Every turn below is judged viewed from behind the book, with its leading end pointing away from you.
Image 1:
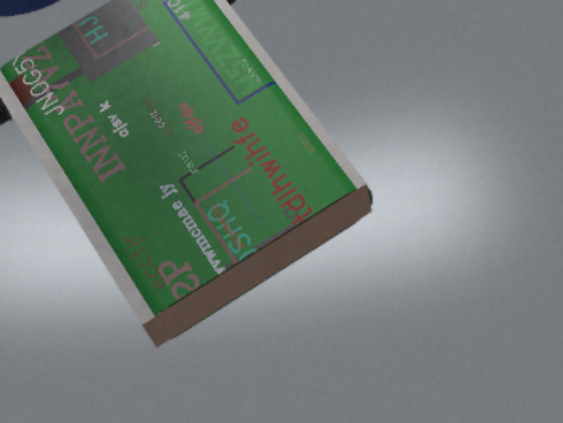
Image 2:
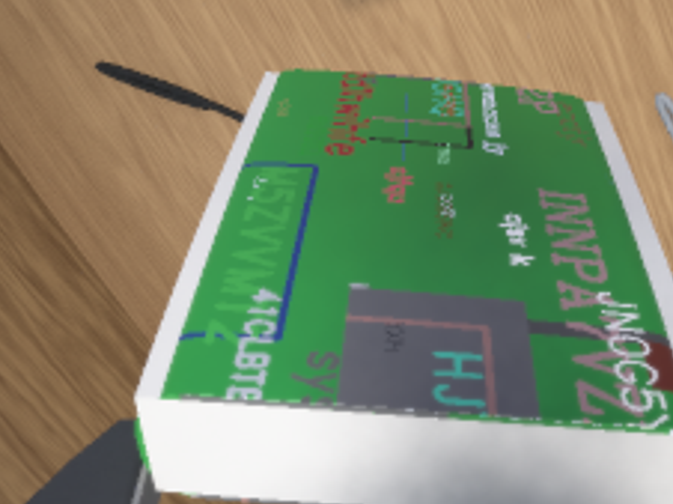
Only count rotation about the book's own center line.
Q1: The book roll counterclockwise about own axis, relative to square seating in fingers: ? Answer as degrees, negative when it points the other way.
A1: -6
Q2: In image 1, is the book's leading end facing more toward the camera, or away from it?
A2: Toward
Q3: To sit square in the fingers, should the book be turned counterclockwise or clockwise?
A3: Counterclockwise
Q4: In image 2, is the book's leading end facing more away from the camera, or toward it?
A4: Away
